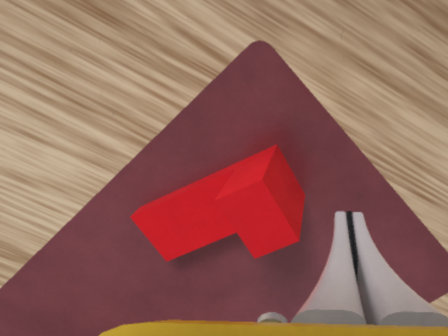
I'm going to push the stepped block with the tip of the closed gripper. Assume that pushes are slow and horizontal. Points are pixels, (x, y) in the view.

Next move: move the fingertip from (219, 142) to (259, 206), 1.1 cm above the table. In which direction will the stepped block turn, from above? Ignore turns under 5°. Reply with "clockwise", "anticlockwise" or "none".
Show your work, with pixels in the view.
In the view, it goes mostly down.
The center of mass is at (237, 204). Projected to the push's height, it's at (240, 198).
The push's line passes right of the center of mass.
Pushing down, right of the center of mass, turns it clockwise.
Answer: clockwise
